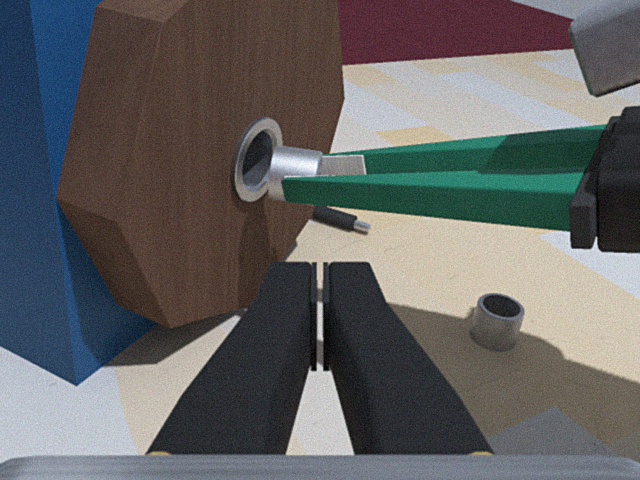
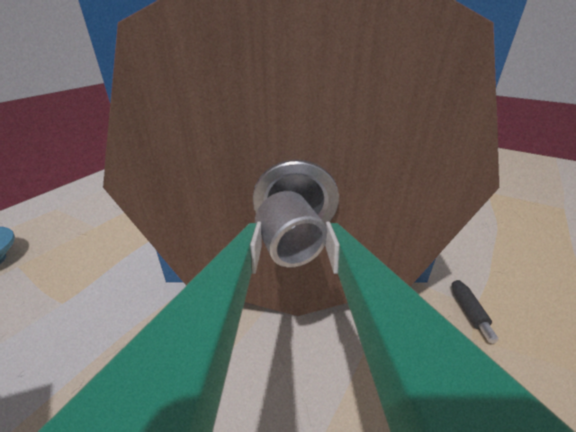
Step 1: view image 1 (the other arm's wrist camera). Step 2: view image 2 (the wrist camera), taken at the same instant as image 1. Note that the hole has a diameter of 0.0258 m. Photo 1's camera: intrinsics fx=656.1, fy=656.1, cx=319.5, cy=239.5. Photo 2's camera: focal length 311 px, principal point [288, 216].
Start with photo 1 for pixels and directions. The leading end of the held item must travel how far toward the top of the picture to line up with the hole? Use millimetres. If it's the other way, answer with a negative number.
2.9

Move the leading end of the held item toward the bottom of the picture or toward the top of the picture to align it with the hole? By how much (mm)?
2.9 mm up

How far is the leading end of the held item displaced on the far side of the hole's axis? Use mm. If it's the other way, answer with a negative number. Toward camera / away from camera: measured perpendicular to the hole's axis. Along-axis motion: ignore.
-5.4

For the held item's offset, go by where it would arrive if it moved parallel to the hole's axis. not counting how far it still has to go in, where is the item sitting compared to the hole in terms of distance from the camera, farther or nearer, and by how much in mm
nearer, 5.4 mm

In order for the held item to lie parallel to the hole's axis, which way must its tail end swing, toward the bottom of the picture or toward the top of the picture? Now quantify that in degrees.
9° down

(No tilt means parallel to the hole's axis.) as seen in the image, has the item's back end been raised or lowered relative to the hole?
it's been raised.

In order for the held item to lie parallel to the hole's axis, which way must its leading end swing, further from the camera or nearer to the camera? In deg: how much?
19° further

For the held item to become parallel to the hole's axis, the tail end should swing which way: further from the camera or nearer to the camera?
nearer
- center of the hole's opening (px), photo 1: [260, 160]
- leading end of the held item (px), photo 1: [273, 172]
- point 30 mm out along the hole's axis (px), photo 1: [319, 179]
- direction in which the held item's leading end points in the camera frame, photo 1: [-0.99, -0.15, 0.05]
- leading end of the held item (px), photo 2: [281, 215]
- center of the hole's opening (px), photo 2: [295, 202]
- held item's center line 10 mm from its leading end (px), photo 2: [290, 229]
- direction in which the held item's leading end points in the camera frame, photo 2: [-0.36, -0.53, 0.76]
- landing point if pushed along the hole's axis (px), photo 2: [282, 202]
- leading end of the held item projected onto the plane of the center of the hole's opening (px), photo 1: [252, 165]

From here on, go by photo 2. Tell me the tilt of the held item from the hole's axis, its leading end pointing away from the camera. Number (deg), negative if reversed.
-1

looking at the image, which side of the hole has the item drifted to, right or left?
left

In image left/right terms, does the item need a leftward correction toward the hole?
No

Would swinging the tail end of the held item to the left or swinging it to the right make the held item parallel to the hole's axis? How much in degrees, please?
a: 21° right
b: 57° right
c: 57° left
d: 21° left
d

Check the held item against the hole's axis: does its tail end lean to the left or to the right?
right
